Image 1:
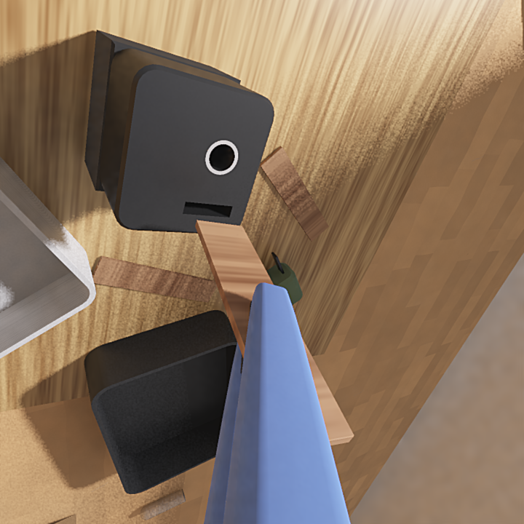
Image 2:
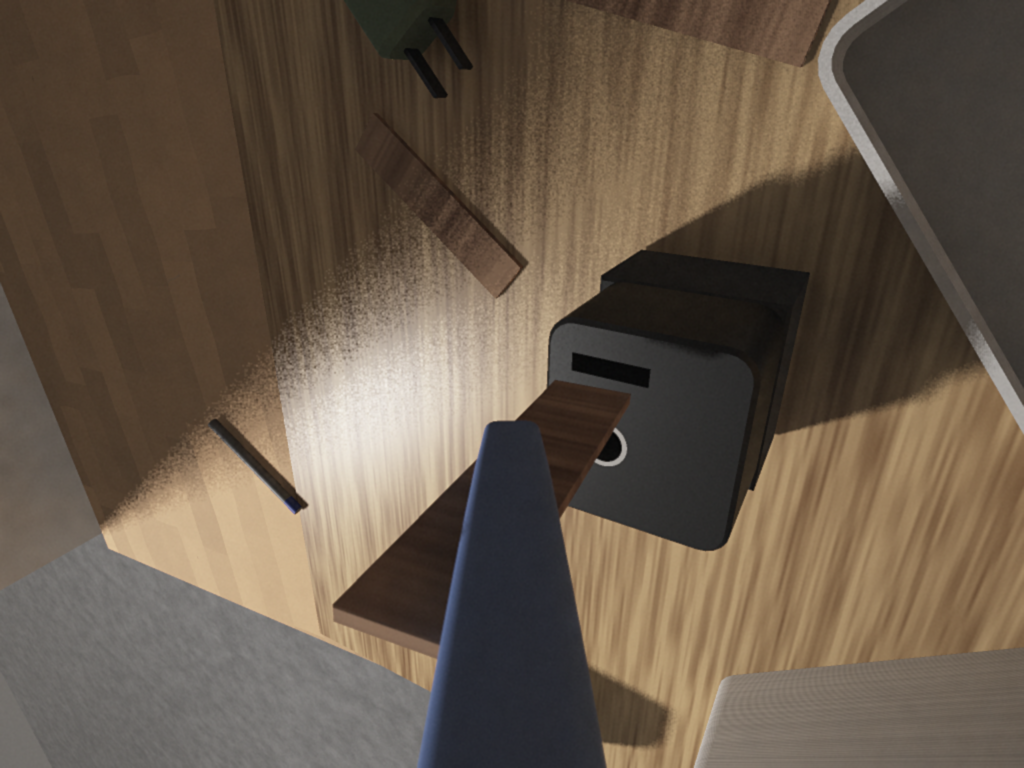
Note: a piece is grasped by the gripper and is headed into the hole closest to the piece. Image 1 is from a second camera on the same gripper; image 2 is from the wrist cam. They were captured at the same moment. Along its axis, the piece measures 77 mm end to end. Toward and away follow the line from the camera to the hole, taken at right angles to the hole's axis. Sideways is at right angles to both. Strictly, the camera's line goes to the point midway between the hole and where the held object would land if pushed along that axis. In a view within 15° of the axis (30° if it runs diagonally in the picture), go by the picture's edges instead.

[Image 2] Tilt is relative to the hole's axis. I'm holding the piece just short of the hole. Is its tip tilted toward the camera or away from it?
Away from the camera.
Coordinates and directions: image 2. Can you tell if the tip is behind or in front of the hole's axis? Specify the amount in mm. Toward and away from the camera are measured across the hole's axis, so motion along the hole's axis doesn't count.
in front, 1 mm
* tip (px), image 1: (219, 225)
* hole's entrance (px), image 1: (208, 209)
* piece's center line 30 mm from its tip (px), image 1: (245, 283)
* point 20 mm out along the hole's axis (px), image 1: (230, 237)
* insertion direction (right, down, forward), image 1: [-0.46, -0.54, 0.70]
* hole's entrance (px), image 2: (609, 369)
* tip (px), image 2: (592, 391)
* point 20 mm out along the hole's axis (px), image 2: (572, 405)
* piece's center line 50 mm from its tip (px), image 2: (498, 508)
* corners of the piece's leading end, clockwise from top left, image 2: (555, 379), (631, 393), (629, 403), (554, 389)
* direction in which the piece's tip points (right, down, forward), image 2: [0.37, -0.32, 0.87]
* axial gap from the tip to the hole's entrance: 12 mm
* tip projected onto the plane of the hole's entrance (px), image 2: (613, 370)
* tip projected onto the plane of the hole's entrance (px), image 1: (206, 209)
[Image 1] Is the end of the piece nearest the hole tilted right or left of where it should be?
right
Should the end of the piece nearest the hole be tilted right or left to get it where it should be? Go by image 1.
left
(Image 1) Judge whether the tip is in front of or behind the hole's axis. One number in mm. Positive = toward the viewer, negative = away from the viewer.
1
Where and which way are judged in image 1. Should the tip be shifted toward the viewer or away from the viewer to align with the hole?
away
